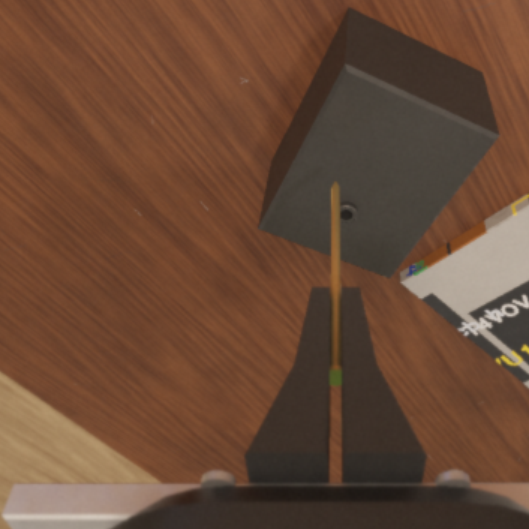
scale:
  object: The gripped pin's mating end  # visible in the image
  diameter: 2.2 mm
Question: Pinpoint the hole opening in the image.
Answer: [346, 215]
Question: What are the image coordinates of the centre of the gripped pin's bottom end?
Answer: [335, 181]
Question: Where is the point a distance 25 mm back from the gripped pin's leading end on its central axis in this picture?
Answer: [335, 238]
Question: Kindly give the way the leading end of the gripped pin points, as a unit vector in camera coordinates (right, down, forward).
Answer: [0.00, -0.63, 0.77]
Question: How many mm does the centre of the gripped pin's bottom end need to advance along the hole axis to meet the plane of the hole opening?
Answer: 10 mm
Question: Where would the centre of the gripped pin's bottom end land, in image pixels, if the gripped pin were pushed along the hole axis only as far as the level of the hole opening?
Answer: [337, 159]
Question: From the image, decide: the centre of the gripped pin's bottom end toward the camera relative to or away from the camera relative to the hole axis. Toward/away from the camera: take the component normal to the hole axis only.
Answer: toward
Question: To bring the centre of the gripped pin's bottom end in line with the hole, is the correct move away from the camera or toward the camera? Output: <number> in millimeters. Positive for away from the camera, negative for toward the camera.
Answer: 20
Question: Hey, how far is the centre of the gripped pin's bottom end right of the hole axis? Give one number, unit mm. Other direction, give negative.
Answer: -4
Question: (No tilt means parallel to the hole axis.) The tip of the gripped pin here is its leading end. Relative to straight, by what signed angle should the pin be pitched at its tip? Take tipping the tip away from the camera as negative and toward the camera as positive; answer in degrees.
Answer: +2°
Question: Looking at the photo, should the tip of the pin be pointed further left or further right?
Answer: It should be pointed further right.
